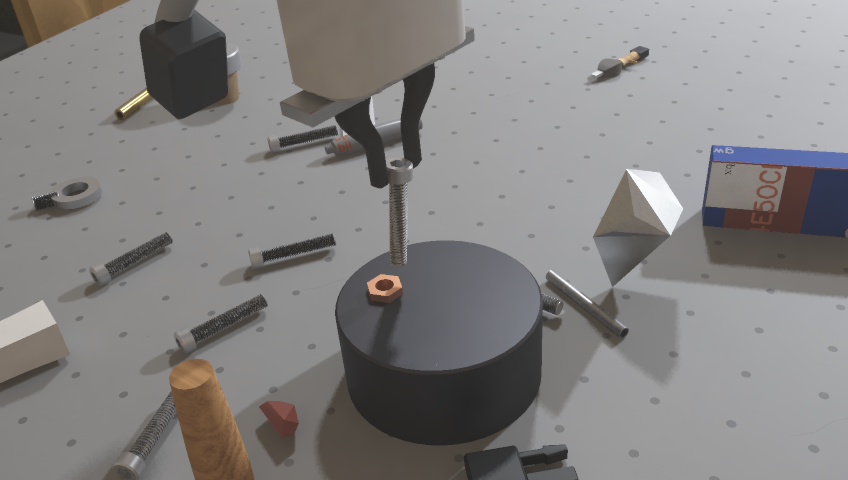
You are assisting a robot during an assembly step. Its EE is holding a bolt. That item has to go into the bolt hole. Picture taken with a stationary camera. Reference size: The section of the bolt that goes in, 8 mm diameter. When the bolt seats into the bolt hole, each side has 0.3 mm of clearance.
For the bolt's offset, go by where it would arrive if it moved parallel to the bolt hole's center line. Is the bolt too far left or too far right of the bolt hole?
right
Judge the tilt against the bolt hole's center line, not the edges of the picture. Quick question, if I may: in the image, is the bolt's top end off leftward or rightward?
It is off 5° rightward.
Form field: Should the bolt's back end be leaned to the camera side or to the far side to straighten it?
The back end should be leaned 2° to the camera side.
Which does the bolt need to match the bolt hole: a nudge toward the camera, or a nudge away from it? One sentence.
It needs a nudge toward the camera.
